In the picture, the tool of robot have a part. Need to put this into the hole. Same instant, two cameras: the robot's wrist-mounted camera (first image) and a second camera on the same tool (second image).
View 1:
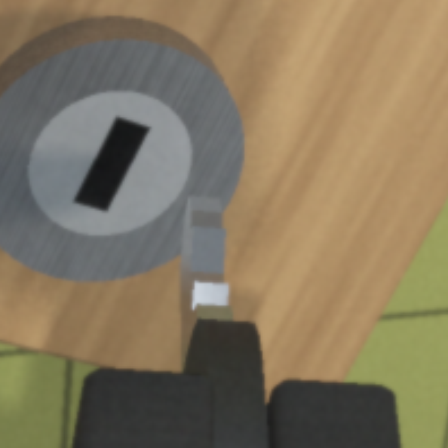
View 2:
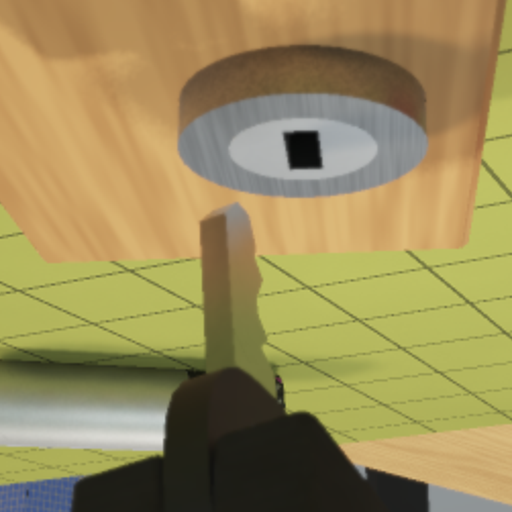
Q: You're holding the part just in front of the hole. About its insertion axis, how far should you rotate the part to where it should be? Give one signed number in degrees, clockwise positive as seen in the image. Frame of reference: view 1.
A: +19°
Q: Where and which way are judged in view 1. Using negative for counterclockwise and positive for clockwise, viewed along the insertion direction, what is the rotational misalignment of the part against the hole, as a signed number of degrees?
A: -19°
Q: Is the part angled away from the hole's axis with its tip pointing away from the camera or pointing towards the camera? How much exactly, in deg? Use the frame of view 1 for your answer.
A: 6° towards
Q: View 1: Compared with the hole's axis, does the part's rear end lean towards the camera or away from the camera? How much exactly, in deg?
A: 6° away
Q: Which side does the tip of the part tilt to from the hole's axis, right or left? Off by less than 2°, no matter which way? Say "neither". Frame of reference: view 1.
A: Right
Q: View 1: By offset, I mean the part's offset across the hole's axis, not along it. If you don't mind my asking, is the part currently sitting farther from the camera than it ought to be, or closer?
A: farther
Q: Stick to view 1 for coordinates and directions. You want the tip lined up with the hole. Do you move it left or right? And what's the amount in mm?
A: 5.9 mm left
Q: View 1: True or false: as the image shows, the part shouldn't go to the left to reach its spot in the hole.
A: False
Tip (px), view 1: [202, 208]
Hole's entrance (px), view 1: [111, 164]
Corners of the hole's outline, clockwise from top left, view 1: [116, 115], [151, 127], [106, 212], [72, 201]
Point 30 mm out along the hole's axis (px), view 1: [184, 381]
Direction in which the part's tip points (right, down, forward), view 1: [-0.11, -0.51, 0.85]
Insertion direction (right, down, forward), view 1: [-0.31, -0.36, 0.88]
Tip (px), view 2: [230, 212]
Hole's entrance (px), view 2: [303, 150]
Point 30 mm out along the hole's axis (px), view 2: [305, 476]
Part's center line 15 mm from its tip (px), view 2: [240, 354]
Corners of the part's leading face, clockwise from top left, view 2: [212, 210], [237, 201], [249, 214], [223, 223]
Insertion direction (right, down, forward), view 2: [-0.03, -0.88, 0.48]
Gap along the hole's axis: 5.6 mm
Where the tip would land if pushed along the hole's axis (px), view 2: [232, 157]
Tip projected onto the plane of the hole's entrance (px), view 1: [188, 175]
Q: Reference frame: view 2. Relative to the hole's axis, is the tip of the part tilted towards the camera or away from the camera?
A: Away
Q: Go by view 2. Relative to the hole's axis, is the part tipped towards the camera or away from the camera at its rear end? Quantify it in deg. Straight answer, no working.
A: 14° towards
